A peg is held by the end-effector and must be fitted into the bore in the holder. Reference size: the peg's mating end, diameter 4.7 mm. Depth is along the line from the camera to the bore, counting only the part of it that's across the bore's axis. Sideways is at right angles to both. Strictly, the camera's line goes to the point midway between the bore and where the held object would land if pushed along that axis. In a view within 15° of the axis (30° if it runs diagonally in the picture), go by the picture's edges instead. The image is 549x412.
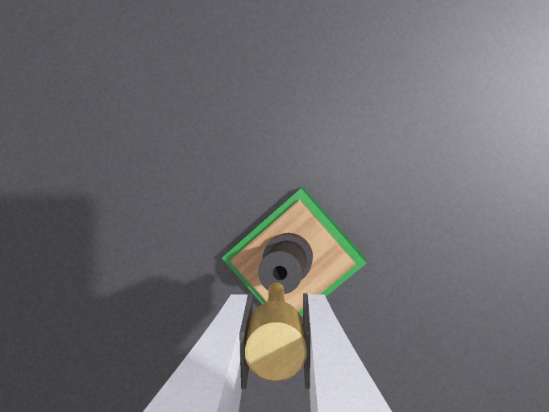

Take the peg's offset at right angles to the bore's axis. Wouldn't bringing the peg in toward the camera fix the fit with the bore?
Yes
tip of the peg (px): (276, 289)
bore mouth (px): (279, 273)
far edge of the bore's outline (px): (276, 279)
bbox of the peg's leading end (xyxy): [268, 282, 283, 297]
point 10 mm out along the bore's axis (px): (275, 280)
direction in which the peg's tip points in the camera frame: [-0.03, -0.13, 0.99]
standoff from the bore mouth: 16.2 mm
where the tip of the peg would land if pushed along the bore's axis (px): (282, 276)
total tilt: 7.8 deg
